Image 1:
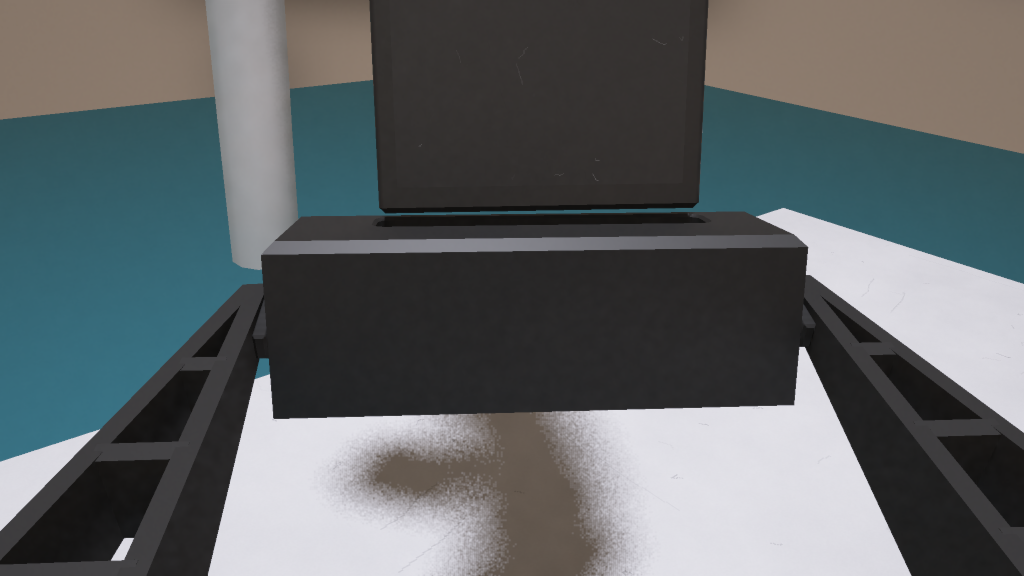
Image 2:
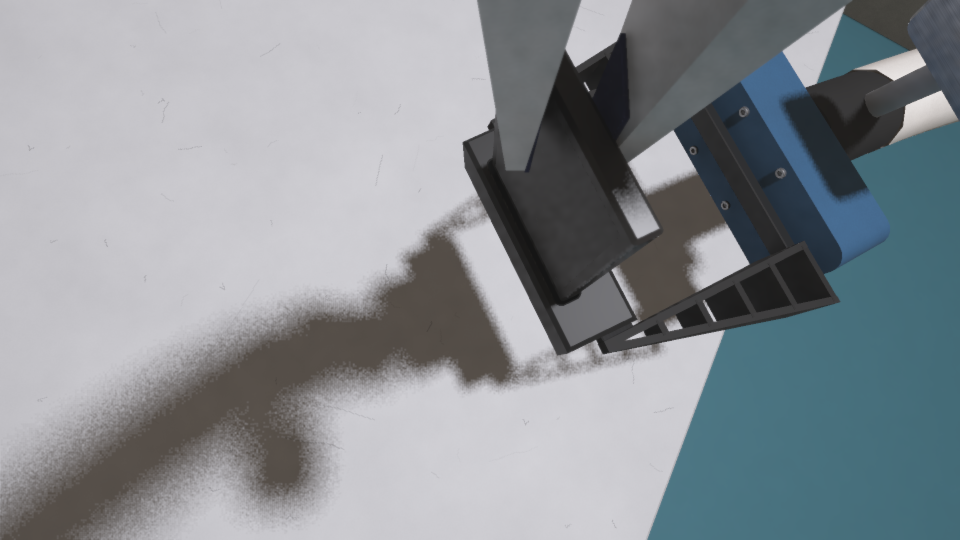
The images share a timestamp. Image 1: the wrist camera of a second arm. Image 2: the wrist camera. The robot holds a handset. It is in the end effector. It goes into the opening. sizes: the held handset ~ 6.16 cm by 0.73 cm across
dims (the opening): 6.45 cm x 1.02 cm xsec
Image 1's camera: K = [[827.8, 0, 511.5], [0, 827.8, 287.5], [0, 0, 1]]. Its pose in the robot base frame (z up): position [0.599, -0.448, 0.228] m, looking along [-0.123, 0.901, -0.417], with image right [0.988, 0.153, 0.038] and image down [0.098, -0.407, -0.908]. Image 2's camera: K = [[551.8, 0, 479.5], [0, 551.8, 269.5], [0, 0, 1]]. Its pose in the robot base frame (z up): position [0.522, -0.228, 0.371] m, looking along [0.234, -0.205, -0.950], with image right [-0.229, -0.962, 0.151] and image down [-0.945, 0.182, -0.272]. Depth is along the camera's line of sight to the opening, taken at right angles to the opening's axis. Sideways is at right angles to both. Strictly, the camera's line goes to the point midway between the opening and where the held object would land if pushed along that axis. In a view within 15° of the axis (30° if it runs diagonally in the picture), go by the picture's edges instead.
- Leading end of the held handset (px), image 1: (539, 208)
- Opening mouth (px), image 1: (542, 219)
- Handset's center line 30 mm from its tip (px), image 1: (539, 48)
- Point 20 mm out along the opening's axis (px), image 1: (543, 115)
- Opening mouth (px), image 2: (532, 227)
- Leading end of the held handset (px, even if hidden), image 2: (533, 227)
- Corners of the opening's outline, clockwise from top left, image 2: (485, 162), (508, 151), (582, 295), (558, 306)
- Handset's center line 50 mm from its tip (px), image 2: (549, 186)
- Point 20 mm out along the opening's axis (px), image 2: (538, 213)
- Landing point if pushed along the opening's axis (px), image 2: (533, 228)
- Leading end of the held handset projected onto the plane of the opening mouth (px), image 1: (539, 219)
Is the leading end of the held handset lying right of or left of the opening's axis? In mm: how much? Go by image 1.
Left, 0.6 mm
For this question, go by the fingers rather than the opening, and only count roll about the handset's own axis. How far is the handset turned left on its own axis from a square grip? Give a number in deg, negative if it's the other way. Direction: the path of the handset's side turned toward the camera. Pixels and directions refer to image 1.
-25.4
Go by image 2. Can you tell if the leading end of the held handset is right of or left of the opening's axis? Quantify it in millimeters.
Right, 0.3 mm
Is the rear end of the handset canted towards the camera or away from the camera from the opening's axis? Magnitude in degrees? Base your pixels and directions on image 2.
Towards, 0.3 degrees
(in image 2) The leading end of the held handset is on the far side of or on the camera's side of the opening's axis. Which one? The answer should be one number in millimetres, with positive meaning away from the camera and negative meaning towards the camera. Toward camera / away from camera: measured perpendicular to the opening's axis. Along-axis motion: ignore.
-0.4
